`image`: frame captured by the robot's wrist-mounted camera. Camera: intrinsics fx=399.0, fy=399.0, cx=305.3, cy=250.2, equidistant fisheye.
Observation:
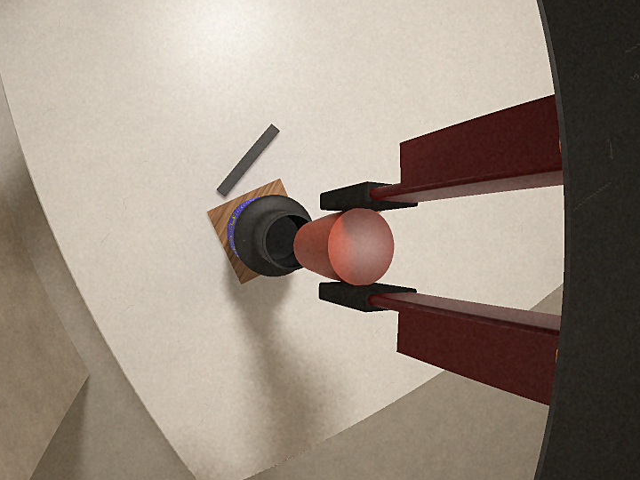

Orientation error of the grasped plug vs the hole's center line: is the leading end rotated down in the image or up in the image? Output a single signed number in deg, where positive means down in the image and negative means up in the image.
4
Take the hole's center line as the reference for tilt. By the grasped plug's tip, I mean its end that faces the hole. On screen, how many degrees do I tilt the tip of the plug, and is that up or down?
4°, up
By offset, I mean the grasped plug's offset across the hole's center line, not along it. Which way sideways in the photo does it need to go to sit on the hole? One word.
left
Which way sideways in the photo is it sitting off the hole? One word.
right
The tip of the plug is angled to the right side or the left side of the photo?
It is angled to the left side.
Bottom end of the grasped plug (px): [316, 246]
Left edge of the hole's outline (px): [265, 242]
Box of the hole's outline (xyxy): [265, 215, 316, 267]
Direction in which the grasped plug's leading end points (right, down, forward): [-0.40, -0.02, 0.92]
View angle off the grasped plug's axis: 25 degrees
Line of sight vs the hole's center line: 14 degrees
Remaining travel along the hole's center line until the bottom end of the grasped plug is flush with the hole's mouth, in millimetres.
Hard to tell when looking along the axis: about 21 to 44 mm. A look from the side would settle it.
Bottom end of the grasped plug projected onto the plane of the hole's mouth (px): [300, 241]
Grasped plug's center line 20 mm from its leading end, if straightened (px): [330, 250]
